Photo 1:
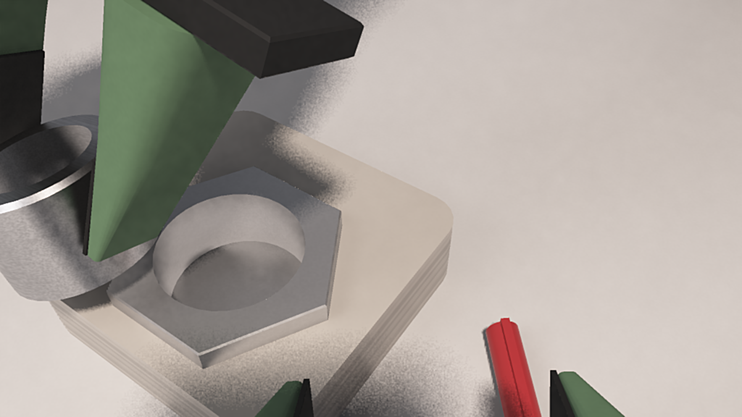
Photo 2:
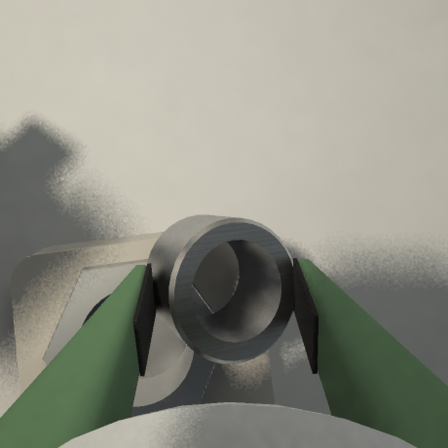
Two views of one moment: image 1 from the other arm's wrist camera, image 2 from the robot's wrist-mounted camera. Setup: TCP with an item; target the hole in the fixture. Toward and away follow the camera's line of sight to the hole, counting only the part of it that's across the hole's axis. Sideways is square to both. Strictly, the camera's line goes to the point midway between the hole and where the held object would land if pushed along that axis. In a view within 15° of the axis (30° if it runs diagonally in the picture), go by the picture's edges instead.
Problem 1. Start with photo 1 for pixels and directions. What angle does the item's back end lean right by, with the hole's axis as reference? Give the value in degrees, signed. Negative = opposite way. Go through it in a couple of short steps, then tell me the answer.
Leading end at [89, 244]
20 mm back along its center line: [43, 173]
If it were straight, that would be at [58, 181]
The difference has a component of 13.4 px left
At about 5.21 px/mm, that's 13.4 / 5.21 = 2.6 mm
Its back end leans asin(2.6 / 20) = 7° that way, so its leading end points right
Answer: -7
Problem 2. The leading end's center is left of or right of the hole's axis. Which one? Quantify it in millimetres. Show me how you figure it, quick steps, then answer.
Leading end at [89, 244], hole at [229, 248]
Gap along the axis ≈ 6.4 mm
Pushed straight in, it lands at [97, 261]
Its miss has a component of 128.3 px left
Scale that way ≈ 4.42 px/mm
Offset = 128.3 / 4.42 = 29.0 mm
Answer: Left, 29.0 mm
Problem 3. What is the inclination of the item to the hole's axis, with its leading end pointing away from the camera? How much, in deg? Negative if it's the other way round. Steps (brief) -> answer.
Leading end at [89, 244]
20 mm back along its center line: [43, 173]
If it were straight, that would be at [58, 181]
The difference has a component of 15.3 px farther from the camera
At about 3.07 px/mm, that's 15.3 / 3.07 = 5.0 mm
Its back end leans asin(5.0 / 20) = 14° that way, so its leading end points closer to the camera
Answer: -14
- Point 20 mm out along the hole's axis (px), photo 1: [215, 189]
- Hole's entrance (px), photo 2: [136, 346]
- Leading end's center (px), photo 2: [202, 273]
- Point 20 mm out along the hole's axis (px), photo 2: [131, 375]
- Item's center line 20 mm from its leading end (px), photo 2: [231, 287]
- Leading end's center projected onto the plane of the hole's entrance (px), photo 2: [200, 269]
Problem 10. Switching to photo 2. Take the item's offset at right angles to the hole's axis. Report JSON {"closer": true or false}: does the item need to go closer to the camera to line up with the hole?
{"closer": false}
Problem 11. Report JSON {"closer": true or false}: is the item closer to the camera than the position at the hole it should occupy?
{"closer": true}
